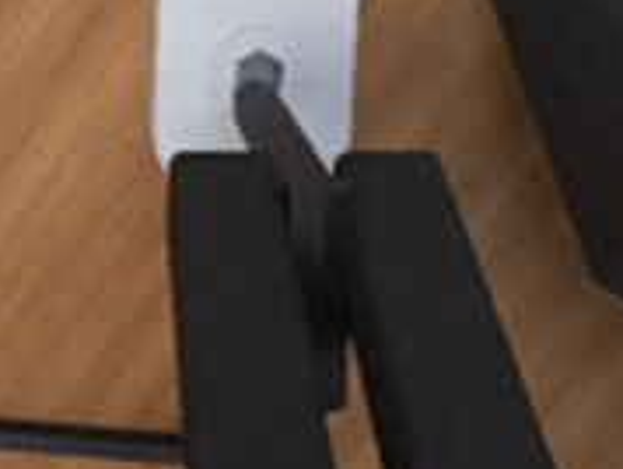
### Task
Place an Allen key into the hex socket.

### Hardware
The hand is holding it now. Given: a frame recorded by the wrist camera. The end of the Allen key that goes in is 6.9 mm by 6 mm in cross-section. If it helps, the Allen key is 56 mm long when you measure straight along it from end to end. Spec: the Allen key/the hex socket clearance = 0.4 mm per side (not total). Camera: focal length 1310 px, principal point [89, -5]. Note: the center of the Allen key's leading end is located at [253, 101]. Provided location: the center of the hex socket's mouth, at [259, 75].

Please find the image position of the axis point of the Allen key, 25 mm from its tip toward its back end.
[278, 147]

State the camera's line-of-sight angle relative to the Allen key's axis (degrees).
14

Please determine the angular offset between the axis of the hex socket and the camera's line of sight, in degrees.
13

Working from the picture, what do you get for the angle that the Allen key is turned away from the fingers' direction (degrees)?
23

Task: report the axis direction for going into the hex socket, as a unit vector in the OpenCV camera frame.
[0.00, -0.12, 0.99]

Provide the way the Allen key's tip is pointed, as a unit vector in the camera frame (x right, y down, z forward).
[0.01, -0.13, 0.99]

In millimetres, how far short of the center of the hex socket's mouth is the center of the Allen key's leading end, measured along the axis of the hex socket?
Unclear from nearly end-on: roughly 0 to 17 mm. A look from the side would help.

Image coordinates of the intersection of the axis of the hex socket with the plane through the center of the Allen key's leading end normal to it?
[266, 87]

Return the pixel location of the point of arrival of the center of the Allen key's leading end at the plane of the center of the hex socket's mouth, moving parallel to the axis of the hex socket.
[246, 89]

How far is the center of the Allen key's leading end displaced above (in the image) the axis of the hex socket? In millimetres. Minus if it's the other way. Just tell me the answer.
-2

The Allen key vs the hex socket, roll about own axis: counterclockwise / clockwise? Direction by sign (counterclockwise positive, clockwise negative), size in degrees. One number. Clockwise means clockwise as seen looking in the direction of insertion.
2

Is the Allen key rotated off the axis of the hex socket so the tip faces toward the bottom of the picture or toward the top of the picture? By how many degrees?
1 degree up

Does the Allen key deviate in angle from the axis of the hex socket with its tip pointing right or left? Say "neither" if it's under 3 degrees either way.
neither

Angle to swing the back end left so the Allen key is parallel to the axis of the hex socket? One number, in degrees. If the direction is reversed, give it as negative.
0

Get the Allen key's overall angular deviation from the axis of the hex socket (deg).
1
